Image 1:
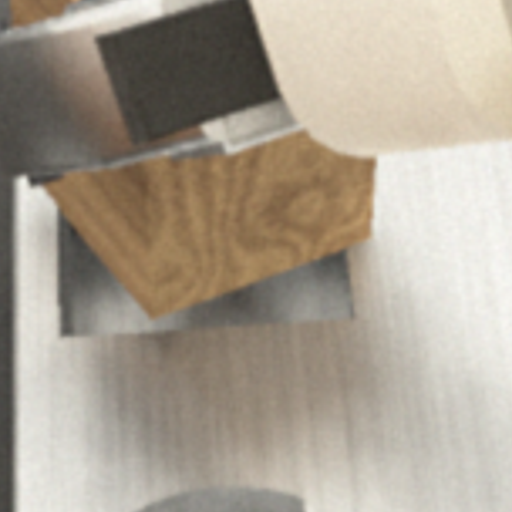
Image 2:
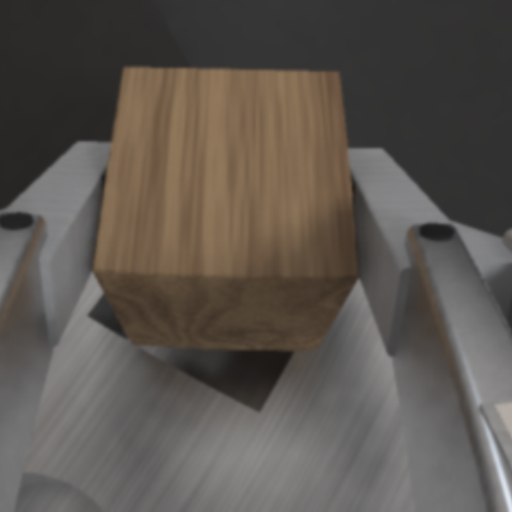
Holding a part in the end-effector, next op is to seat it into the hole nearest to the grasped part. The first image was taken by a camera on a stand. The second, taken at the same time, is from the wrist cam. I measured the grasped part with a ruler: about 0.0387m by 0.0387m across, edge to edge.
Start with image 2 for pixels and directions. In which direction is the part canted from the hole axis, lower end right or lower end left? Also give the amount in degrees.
3.1° left

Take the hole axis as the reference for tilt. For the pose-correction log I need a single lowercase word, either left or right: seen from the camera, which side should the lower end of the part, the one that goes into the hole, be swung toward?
right

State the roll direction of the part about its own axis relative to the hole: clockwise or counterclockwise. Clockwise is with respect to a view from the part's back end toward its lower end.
counterclockwise

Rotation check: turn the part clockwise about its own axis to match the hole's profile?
yes

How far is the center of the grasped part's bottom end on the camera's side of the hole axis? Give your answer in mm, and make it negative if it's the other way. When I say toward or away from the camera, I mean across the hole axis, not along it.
-3

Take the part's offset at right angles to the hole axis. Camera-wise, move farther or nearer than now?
Nearer

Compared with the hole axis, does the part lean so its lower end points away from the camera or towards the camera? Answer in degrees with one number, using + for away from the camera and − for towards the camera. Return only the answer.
4.6

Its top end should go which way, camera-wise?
Away from the camera.

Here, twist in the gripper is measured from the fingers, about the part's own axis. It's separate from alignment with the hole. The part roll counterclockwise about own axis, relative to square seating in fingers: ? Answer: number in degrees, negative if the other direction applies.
0.0

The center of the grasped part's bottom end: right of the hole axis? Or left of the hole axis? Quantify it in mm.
2 mm right

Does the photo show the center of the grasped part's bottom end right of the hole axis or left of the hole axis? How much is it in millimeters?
2 mm right
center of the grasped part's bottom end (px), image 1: (198, 203)
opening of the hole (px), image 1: (201, 231)
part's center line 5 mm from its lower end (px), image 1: (197, 178)
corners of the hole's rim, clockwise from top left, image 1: (55, 149), (332, 134), (354, 318), (58, 338)
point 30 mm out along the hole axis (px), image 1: (181, 71)
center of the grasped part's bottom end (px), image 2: (227, 265)
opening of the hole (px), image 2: (220, 283)
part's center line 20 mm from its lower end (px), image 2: (227, 227)
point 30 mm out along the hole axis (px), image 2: (209, 216)
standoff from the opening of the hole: 3 mm
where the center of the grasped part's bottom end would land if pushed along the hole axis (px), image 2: (227, 270)
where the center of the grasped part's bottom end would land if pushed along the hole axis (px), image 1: (199, 217)
